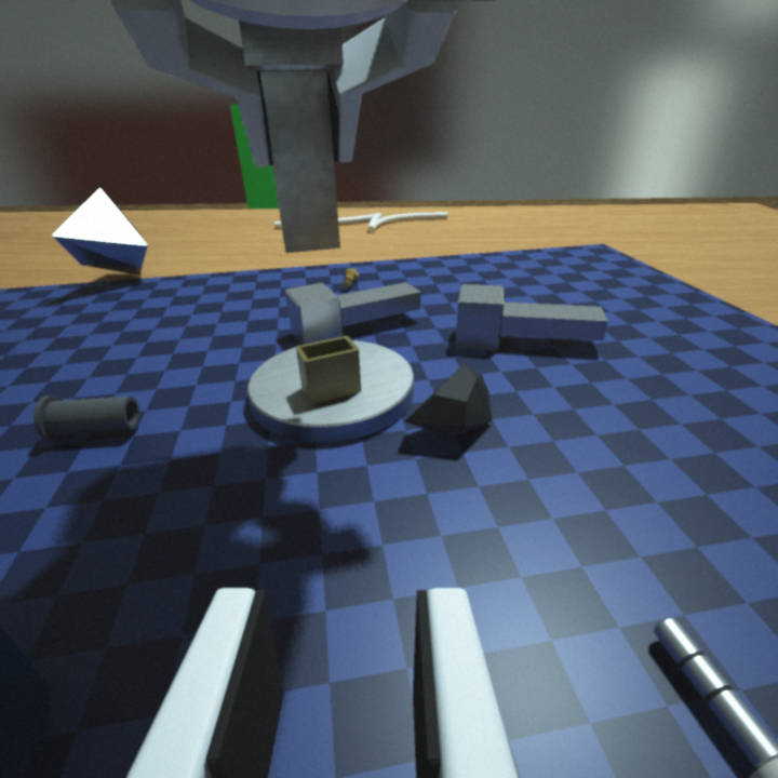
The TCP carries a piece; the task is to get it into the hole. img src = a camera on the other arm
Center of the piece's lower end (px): [311, 246]
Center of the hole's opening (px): [327, 348]
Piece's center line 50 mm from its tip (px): [293, 79]
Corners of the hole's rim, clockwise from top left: [300, 347], [344, 337], [354, 348], [307, 359]
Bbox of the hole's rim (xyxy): [300, 337, 354, 359]
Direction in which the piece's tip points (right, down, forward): [0.02, 0.85, 0.53]
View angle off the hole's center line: 63 degrees
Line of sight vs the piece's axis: 75 degrees
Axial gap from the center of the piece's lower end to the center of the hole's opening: 43 mm
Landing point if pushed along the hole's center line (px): [323, 352]
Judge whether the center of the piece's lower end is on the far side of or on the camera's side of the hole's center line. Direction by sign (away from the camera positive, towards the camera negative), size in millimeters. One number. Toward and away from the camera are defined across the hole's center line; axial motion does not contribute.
-4
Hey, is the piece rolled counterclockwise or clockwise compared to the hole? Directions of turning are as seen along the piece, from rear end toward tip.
Clockwise
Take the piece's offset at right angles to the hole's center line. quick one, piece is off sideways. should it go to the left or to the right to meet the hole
to the right
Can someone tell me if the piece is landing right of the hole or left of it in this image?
It's landing left of it.
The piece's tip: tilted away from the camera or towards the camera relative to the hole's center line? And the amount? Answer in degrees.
0 degrees
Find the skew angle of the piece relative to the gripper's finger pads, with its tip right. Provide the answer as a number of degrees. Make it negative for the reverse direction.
0
